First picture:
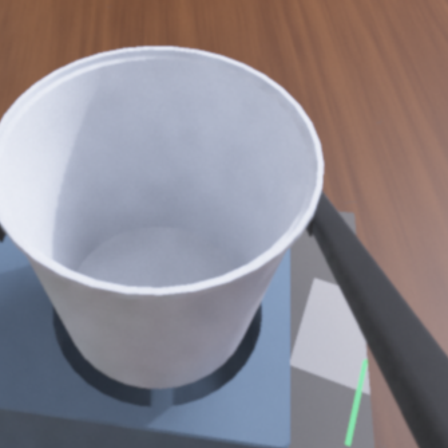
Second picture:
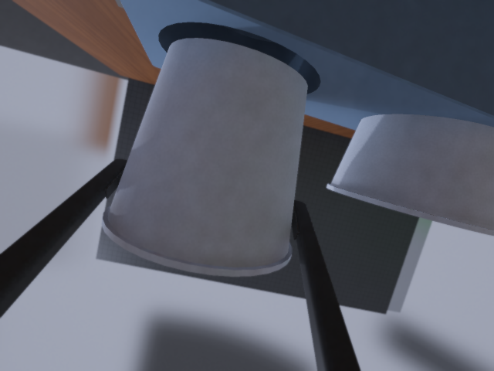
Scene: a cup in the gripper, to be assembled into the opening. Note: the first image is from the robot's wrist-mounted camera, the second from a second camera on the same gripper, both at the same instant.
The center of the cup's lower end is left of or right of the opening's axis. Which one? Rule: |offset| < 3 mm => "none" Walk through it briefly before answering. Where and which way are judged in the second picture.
Leading end at (239, 74), opening at (241, 69)
Gap along the axis ≈ 2.1 mm
Pushed straight in, it lands at (241, 69)
Its miss has a component of 0.0 px right
Scale that way ≈ 2.67 px/mm
Offset = 0.0 / 2.67 = 0.0 mm
Final answer: none
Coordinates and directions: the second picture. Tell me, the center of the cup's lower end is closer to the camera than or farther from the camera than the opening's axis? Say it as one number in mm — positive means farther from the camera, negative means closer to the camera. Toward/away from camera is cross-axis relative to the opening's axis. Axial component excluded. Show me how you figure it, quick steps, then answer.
The second picture: leading end at (239, 74), opening at (241, 69)
The first picture: leading end at (156, 299), opening at (156, 303)
Let g be the gap along the axis, d the offset away from the second picture's camera, and s the offset to the right in the second picture
s ≈ 0.0 mm
In the second picture it looks 2.0 mm out along the axis: 0.95 g + 0.3 d = 2.0
In the first picture it looks 1.1 mm out along the axis: 0.51 g + 0.86 d + 0.02 s = 1.1
Solving: g = 2.1 mm, d = 0.0 mm
Final answer: 0.0
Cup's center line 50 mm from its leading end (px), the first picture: (154, 184)
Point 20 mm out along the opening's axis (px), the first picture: (155, 263)
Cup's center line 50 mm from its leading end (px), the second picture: (210, 200)
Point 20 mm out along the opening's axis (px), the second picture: (228, 121)
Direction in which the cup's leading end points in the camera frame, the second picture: [0.24, -0.96, -0.12]
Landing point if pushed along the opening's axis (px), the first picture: (156, 303)
